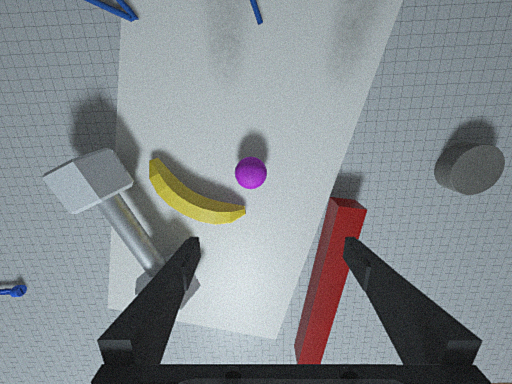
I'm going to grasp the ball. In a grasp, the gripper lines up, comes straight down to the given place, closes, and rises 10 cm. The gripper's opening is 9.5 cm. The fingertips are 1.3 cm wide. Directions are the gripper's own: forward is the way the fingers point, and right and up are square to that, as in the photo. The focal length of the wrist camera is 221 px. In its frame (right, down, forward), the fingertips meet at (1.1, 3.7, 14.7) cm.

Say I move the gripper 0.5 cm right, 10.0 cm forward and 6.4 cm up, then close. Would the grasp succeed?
No

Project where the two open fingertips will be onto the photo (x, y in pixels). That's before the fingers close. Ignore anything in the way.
(224, 136) and (318, 136)

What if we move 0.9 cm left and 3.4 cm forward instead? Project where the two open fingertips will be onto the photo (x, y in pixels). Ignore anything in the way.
(199, 224) and (316, 224)

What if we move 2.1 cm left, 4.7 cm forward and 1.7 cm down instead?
(191, 234) and (298, 234)
